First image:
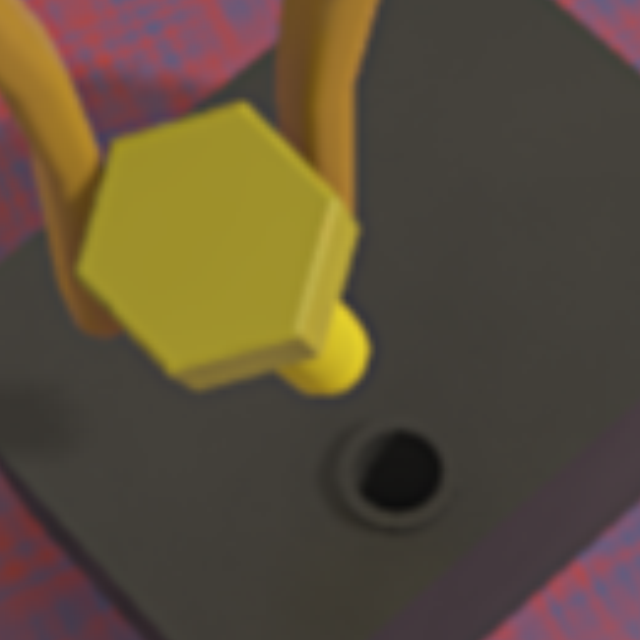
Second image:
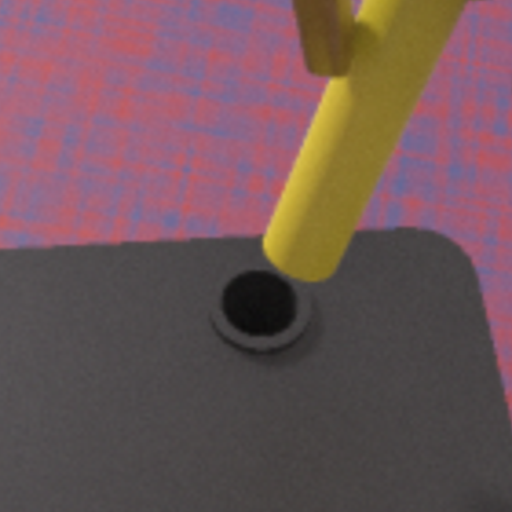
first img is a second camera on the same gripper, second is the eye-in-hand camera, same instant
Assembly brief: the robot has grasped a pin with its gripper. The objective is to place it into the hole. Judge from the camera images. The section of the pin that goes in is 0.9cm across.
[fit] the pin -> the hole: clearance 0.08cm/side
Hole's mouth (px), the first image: (398, 471)
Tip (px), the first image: (322, 351)
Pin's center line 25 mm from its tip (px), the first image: (275, 305)
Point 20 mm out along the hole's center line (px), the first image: (389, 395)
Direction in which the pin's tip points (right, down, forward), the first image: [0.14, -0.01, 0.99]
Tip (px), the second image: (300, 252)
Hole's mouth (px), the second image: (260, 303)
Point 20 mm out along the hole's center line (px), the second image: (268, 219)
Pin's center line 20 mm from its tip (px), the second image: (360, 120)
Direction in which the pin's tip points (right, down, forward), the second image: [-0.40, 0.55, 0.74]
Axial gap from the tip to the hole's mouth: 23 mm
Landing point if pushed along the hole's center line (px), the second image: (286, 347)
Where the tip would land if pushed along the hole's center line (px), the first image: (340, 444)
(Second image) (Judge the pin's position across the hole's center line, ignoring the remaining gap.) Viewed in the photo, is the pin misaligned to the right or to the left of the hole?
Right
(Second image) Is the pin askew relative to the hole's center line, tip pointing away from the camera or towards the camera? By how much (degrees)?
14 degrees towards
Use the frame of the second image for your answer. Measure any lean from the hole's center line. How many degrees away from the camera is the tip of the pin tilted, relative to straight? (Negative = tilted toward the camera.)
-14°
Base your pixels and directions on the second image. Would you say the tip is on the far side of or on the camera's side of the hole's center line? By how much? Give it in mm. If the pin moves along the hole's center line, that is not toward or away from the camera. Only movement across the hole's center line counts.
6 mm to the camera's side
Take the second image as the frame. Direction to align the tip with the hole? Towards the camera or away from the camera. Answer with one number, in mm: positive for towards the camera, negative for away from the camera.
-6
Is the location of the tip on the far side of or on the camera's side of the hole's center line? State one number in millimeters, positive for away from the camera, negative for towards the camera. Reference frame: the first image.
4
